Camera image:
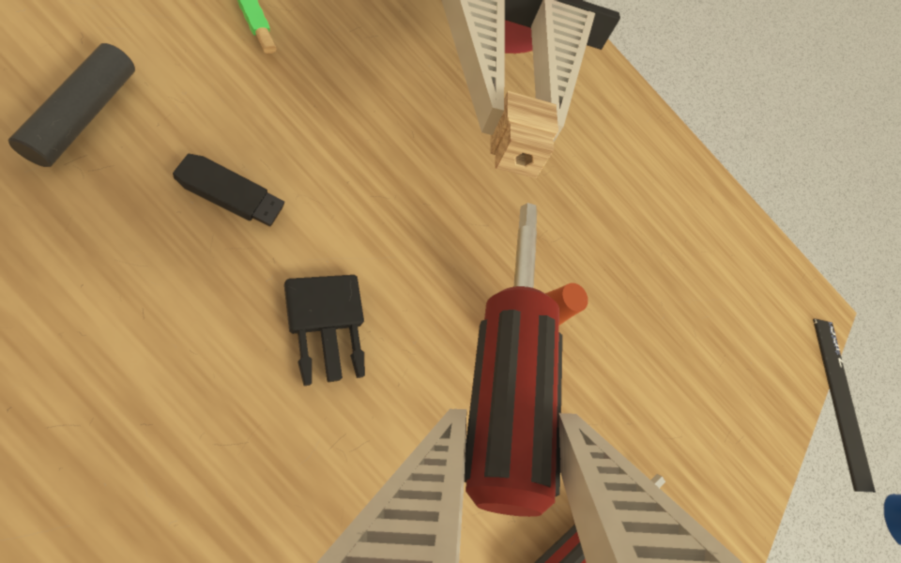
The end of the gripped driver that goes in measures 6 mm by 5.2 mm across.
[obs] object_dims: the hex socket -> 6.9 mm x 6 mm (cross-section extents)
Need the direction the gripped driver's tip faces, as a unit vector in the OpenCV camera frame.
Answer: [0.13, -0.84, 0.53]

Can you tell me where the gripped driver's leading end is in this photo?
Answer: (528, 207)

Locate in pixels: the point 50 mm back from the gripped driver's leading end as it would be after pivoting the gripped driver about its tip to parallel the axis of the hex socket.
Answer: (533, 346)

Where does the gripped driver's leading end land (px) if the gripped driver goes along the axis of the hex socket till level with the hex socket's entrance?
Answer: (527, 153)

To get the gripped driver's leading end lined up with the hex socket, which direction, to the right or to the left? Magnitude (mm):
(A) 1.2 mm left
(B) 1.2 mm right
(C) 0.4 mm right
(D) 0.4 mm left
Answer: A

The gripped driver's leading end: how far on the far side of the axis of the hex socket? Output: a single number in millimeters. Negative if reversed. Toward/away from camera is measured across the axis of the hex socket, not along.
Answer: -3.1

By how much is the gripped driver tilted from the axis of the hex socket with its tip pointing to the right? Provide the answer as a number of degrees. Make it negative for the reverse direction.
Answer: 4

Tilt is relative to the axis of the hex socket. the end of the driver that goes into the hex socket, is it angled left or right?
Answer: right

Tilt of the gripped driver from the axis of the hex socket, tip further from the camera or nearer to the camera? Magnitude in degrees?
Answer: Further, 2°

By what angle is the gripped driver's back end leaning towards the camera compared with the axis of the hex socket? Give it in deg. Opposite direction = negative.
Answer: 2

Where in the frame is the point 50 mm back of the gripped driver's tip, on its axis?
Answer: (519, 343)

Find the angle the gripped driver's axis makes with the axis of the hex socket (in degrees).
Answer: 5°

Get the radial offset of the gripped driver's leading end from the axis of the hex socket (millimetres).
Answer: 3.3 mm
